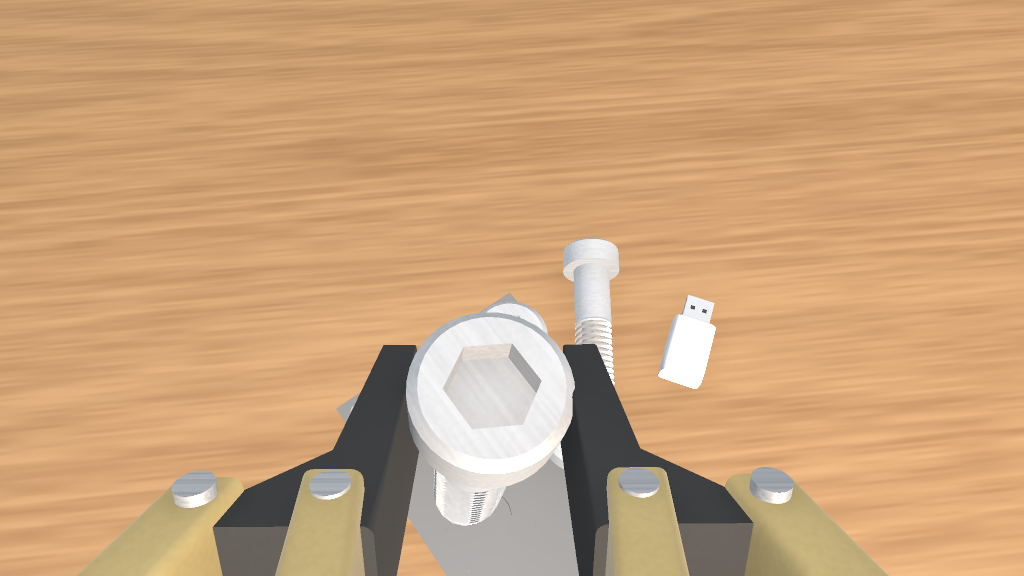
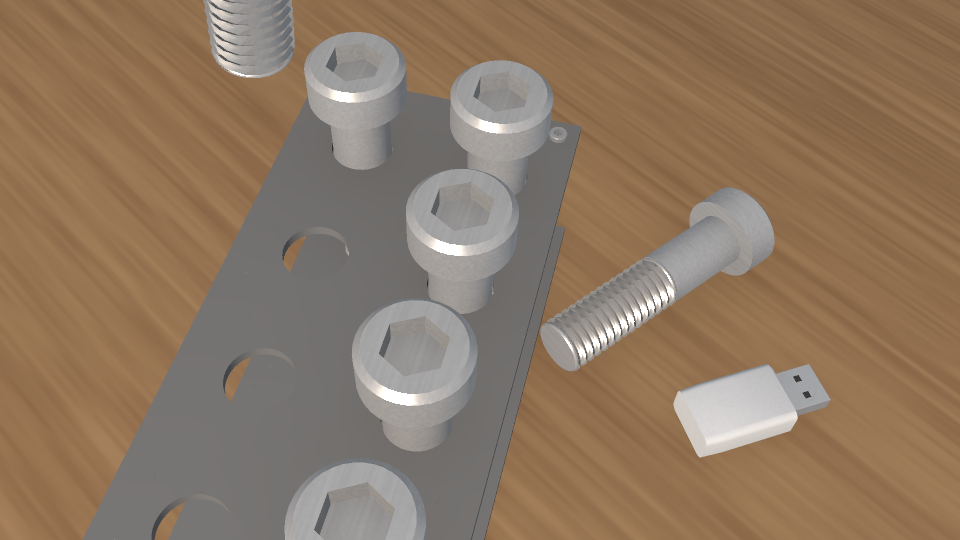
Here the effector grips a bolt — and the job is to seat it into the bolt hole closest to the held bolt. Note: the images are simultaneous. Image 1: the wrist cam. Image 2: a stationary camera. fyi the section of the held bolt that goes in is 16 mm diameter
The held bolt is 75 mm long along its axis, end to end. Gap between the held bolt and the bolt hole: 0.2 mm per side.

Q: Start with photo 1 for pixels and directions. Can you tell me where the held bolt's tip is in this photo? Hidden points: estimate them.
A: (466, 491)
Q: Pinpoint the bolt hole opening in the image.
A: (486, 516)
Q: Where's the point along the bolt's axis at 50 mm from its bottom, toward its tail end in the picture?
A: (481, 432)
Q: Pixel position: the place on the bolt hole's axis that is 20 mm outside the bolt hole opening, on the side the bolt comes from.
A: (485, 505)
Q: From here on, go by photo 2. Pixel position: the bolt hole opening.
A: (315, 253)
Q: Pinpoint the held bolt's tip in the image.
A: (254, 50)
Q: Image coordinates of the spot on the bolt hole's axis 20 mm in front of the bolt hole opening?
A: (306, 200)
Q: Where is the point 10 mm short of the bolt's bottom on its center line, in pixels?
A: (249, 11)
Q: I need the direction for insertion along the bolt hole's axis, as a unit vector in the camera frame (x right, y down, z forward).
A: [-0.03, 0.59, 0.81]
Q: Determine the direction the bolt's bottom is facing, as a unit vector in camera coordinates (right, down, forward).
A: [-0.11, 0.54, 0.84]
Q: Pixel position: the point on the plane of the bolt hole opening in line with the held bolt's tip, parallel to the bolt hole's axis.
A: (293, 252)
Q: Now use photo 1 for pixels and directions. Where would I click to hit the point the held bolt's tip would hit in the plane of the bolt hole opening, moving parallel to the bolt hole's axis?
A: (475, 529)
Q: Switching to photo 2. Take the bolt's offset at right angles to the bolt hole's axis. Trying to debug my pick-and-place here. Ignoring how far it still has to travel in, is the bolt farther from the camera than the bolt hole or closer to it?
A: Farther
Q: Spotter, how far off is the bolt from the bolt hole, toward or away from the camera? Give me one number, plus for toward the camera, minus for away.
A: -1.4 mm
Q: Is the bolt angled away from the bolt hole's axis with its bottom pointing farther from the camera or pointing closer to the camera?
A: Farther
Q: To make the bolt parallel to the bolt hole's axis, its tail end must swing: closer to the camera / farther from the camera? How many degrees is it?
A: Farther, 4°
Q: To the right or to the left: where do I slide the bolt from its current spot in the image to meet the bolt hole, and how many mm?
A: To the right, 5.2 mm
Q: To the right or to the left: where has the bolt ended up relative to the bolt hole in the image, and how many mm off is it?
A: To the left, 5.2 mm
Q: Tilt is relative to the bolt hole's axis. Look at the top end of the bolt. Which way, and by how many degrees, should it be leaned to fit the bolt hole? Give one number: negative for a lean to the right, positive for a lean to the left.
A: +3°
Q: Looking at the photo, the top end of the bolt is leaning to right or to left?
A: right
